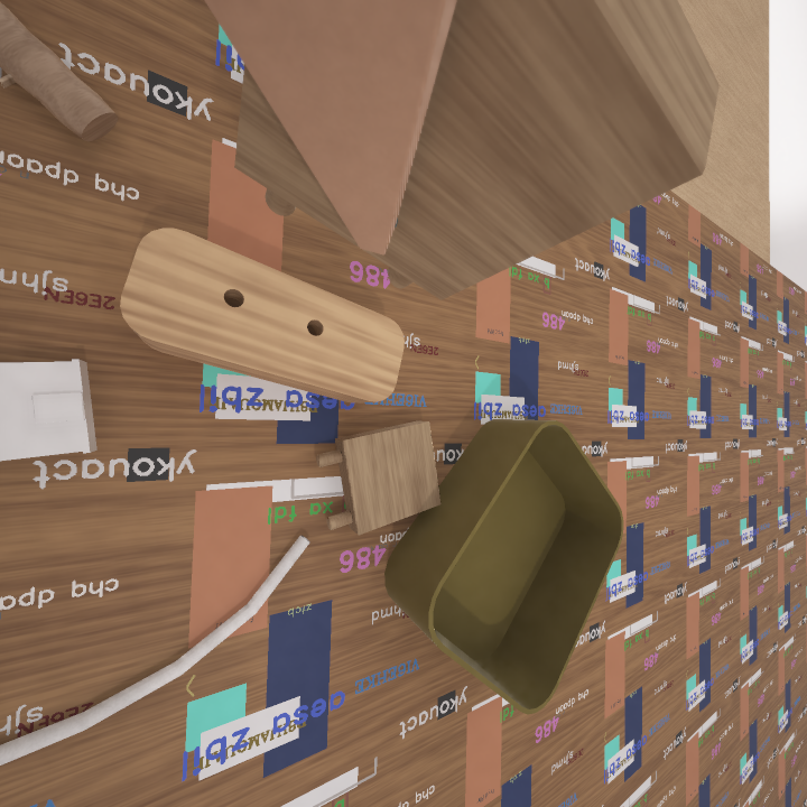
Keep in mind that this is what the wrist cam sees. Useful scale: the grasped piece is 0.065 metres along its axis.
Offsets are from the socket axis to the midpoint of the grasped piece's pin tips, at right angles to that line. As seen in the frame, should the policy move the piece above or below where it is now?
Below
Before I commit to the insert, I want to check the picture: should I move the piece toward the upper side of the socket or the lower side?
Move it toward the lower side in the picture.
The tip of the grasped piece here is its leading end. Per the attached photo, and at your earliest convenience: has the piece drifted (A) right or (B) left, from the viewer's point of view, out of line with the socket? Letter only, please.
A
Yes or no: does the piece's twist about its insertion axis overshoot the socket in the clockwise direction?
Yes
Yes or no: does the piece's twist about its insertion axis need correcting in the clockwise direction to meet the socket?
No
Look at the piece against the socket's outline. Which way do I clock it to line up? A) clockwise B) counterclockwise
B
